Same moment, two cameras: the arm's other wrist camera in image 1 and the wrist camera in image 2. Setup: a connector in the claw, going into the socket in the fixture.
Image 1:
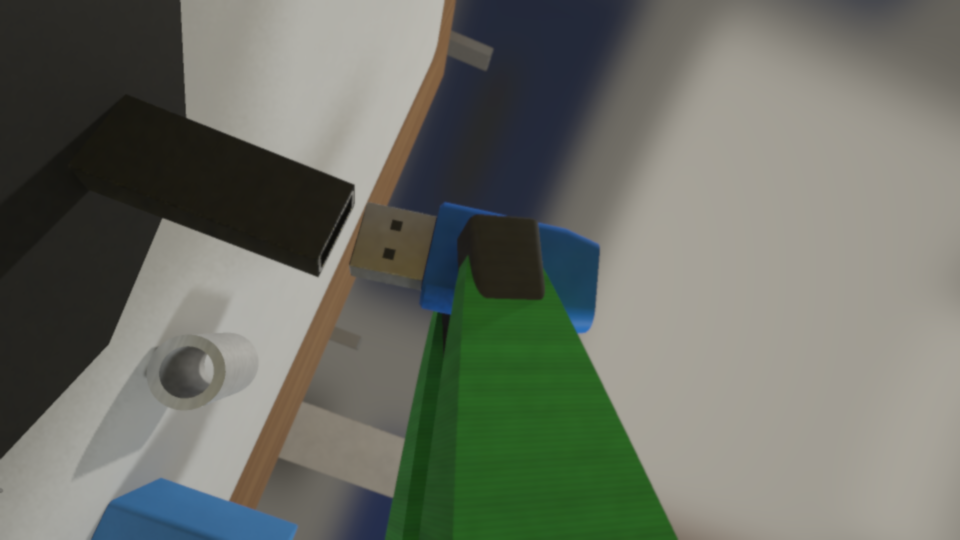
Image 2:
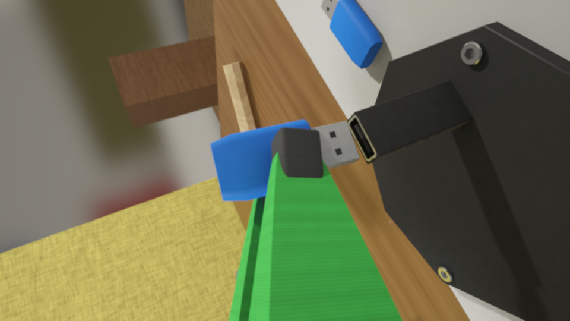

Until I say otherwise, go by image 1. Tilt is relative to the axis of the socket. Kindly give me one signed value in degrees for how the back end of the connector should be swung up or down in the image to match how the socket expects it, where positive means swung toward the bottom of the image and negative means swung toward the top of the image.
+9°

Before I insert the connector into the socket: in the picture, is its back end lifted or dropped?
Lifted
